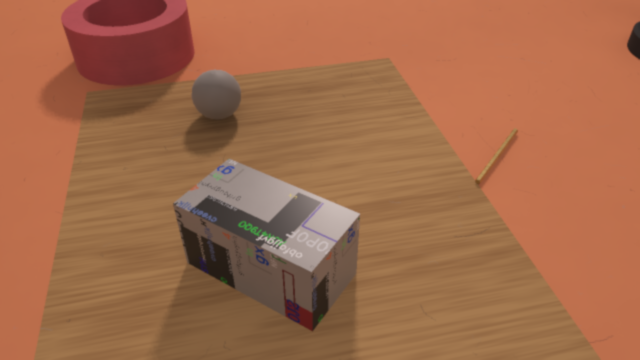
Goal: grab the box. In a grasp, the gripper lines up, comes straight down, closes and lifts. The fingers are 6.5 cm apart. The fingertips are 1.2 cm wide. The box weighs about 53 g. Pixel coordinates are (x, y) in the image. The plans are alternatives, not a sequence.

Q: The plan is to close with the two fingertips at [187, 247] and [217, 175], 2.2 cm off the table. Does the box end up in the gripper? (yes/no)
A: no

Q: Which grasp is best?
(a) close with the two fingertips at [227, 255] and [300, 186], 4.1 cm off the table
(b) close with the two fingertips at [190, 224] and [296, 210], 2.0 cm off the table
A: (a)

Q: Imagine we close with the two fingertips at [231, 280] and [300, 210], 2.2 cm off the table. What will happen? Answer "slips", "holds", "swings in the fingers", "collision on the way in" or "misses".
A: holds

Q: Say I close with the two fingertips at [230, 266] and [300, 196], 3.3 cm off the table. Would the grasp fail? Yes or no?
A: No

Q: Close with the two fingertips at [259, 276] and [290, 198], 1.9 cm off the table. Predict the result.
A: A finger hits the box on the way in.

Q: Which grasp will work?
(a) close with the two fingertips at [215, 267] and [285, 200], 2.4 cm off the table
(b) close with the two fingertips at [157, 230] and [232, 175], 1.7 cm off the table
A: (a)

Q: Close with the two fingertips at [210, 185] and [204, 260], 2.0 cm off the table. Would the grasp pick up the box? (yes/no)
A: no

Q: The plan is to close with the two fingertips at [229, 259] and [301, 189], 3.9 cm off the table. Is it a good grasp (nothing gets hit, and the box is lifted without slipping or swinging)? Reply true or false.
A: true

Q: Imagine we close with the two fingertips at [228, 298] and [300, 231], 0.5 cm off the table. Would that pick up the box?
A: Yes.
